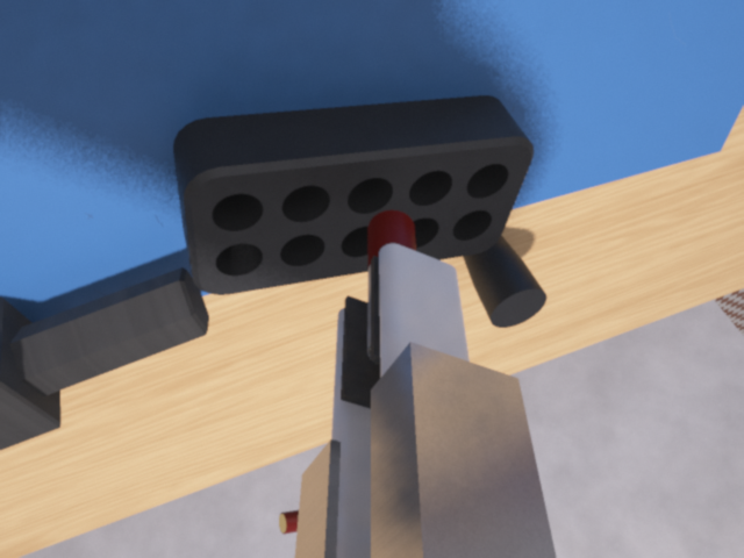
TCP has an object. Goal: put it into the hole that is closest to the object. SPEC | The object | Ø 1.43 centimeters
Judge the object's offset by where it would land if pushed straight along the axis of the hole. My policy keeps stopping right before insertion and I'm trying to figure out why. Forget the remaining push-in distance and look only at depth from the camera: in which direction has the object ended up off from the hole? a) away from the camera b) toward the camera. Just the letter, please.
a
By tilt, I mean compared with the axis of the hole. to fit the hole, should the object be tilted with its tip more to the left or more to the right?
left
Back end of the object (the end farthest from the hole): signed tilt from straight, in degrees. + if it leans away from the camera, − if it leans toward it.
-14.1°
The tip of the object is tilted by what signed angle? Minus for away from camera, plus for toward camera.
-14.1°
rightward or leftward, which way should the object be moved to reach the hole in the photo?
leftward
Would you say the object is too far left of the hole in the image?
No
